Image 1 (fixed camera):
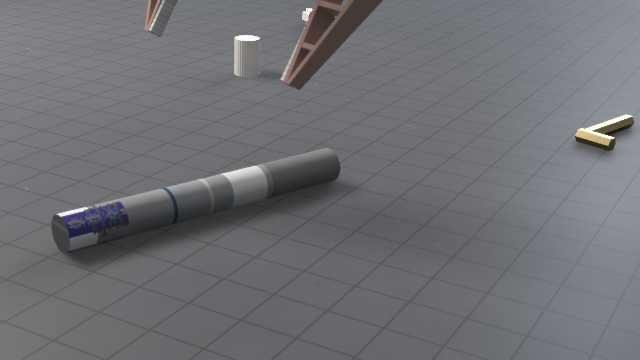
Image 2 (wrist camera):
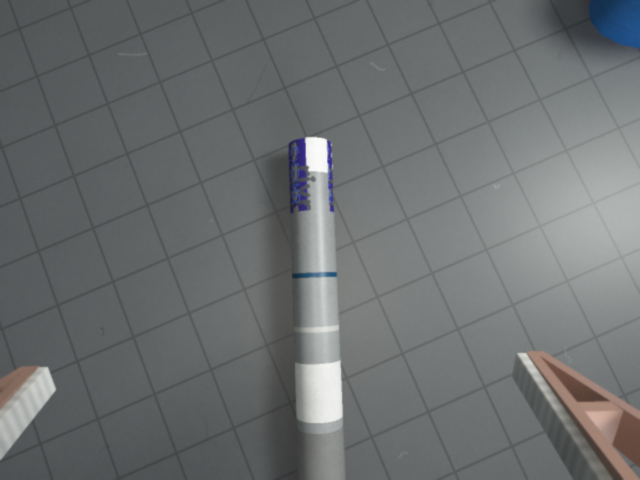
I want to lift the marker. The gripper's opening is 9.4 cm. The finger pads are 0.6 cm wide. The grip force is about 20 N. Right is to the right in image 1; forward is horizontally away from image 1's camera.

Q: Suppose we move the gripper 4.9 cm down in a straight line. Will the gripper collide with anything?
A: No.
